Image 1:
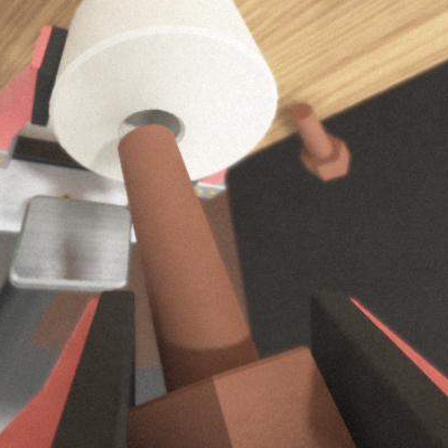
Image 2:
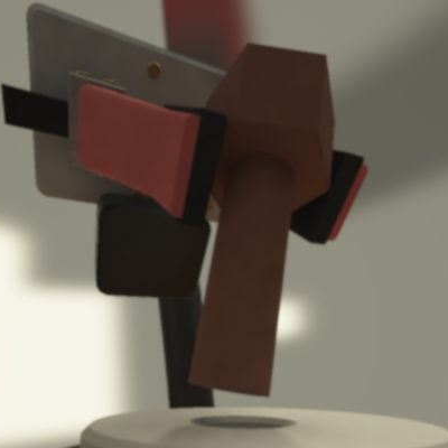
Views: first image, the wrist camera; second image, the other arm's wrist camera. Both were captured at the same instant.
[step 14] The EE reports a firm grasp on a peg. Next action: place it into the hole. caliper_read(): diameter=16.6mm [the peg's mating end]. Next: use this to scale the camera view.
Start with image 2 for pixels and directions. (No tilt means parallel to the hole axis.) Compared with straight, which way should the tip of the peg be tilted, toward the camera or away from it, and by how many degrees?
Away from the camera, 5°
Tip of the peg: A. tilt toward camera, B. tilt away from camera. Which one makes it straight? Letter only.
B
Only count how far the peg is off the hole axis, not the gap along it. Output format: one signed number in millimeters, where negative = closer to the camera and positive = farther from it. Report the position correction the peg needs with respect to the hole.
-1.2
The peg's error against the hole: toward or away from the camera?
Away
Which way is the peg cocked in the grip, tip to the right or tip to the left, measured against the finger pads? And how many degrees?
15° left
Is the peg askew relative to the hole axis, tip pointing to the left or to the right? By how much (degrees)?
9° left
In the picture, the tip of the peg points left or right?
left
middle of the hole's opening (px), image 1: [151, 133]
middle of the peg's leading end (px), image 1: [146, 144]
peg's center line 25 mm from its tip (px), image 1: [170, 228]
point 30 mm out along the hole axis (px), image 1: [158, 230]
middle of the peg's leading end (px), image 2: [228, 389]
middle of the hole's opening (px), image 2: [242, 421]
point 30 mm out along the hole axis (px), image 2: [239, 275]
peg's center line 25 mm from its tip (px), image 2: [245, 278]
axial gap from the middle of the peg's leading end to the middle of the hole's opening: 6.1 mm
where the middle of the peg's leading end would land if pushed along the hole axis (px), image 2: [228, 420]
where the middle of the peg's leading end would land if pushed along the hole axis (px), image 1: [145, 128]
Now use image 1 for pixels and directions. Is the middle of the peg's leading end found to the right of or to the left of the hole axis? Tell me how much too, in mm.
1.7 mm left
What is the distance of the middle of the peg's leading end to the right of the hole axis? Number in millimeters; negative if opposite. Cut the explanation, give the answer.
-1.7
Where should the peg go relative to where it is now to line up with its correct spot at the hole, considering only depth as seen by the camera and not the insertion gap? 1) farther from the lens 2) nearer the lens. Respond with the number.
1
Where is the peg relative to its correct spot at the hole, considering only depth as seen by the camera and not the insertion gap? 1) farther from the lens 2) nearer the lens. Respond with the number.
2
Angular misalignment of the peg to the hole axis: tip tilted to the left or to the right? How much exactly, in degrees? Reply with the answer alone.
11° left
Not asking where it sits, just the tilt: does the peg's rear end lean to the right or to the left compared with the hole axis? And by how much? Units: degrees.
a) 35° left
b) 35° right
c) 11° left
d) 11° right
d
